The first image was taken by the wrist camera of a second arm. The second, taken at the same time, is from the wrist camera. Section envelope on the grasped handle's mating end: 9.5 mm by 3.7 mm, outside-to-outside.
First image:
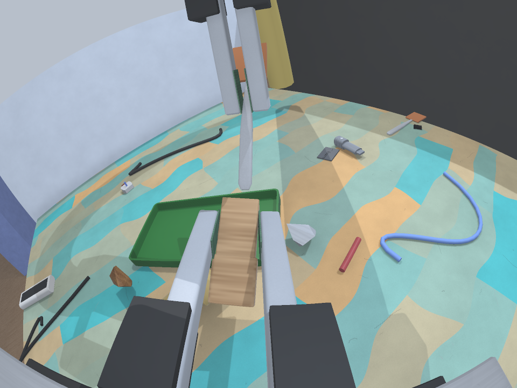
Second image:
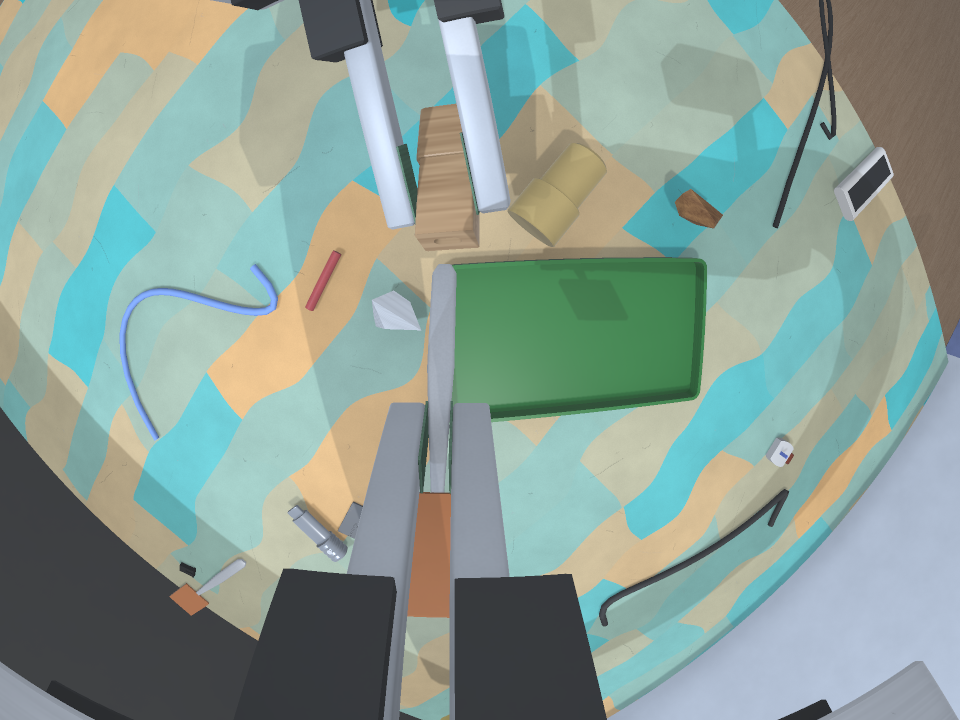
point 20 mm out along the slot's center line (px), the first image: (244, 176)
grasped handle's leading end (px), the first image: (245, 189)
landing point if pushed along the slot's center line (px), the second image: (445, 242)
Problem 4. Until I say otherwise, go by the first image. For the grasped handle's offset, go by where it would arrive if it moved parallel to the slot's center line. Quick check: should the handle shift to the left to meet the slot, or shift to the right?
It should shift to the left.
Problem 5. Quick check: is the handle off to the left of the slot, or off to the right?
It's off to the right.
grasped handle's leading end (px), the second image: (444, 265)
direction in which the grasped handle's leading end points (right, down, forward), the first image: [-0.01, 0.99, -0.15]
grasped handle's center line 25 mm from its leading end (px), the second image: (442, 320)
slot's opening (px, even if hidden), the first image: (241, 203)
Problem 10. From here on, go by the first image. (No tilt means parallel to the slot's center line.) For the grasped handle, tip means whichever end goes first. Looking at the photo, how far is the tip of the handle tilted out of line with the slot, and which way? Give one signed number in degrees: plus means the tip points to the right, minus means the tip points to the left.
5°
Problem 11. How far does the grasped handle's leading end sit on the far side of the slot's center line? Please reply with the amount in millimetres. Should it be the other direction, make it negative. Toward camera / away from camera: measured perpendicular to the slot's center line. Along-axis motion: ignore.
0.7
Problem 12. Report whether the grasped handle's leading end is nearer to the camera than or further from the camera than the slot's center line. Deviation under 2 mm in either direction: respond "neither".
neither
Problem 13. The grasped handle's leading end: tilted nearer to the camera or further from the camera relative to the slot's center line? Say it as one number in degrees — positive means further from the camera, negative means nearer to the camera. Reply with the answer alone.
15
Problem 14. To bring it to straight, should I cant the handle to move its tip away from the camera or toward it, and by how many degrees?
Tip toward the camera, 15°
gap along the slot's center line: 10.3 mm
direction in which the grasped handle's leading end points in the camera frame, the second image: [0.00, -0.91, 0.41]
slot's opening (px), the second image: (447, 241)
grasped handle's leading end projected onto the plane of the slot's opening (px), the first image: (243, 203)
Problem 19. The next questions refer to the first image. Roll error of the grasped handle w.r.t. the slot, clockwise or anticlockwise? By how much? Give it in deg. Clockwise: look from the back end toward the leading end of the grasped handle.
clockwise, 12 deg
